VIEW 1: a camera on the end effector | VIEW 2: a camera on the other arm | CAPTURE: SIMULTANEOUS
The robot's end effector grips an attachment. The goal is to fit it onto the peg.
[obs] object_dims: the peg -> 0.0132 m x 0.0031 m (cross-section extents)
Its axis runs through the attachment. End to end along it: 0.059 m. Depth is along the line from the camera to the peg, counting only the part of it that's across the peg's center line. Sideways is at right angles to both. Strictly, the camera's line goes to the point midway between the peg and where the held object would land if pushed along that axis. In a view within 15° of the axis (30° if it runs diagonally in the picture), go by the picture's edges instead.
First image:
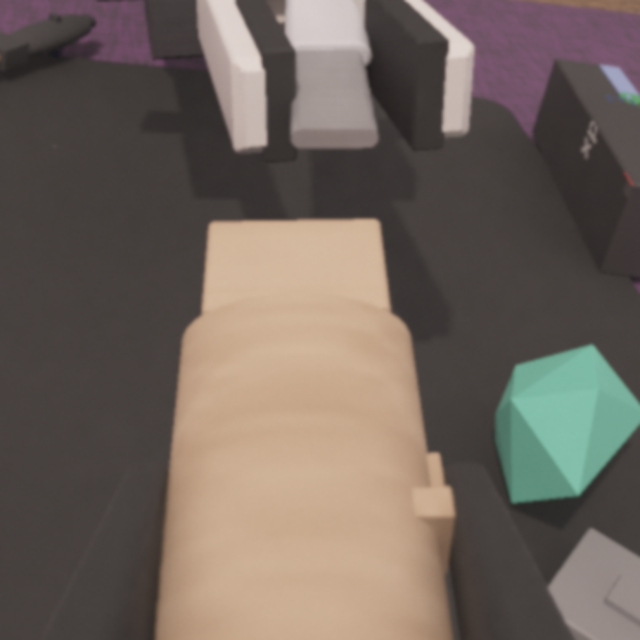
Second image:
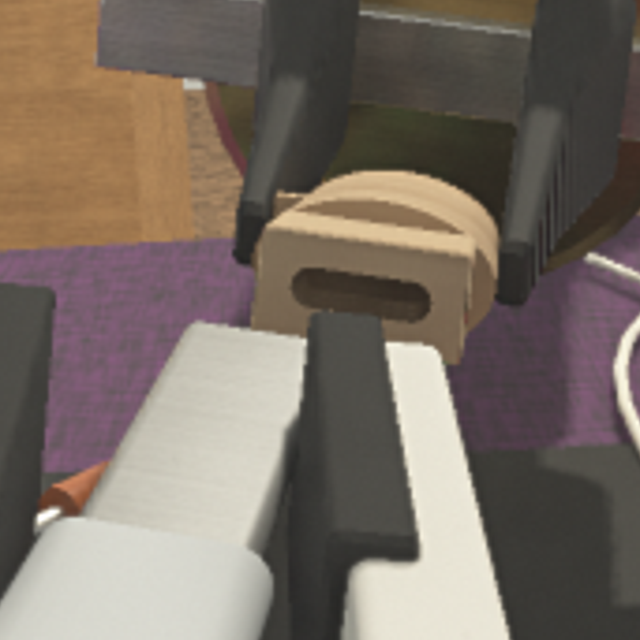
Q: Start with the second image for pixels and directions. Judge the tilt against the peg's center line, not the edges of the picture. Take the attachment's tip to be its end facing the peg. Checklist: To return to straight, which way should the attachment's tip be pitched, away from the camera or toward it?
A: The tip should be pitched 12.1° away from the camera.
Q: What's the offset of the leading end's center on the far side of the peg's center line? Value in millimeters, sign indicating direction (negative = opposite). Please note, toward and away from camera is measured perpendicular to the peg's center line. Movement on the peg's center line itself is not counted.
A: 2.7
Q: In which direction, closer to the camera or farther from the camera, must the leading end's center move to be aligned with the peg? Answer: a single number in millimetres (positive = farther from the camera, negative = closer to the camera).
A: -2.7
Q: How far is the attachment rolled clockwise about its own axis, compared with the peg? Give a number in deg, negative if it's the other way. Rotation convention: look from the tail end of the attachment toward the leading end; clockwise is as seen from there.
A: 0.0
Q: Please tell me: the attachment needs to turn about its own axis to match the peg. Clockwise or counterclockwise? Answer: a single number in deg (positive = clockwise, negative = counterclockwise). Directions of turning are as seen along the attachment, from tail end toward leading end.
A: 0.0
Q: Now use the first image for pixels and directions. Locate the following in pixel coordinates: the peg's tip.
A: (334, 138)
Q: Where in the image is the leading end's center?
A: (294, 253)
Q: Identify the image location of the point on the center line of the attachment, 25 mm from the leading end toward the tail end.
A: (297, 402)
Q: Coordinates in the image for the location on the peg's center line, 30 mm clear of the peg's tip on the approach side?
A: (342, 228)
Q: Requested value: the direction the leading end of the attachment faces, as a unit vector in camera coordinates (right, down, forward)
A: [0.01, -0.63, 0.78]
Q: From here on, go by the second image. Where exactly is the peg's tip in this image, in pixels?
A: (257, 348)
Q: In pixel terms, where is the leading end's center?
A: (360, 294)
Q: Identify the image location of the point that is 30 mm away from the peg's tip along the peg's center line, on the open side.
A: (307, 239)
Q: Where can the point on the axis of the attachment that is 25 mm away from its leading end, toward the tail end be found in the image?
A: (378, 265)
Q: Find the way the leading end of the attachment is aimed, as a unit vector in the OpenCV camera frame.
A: [-0.14, -0.05, -0.99]
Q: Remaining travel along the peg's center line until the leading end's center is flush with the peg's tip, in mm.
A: 28.4 mm
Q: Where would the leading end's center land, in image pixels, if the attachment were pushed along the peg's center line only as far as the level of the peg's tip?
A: (321, 406)
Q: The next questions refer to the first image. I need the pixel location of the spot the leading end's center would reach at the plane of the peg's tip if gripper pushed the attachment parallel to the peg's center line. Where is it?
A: (294, 165)
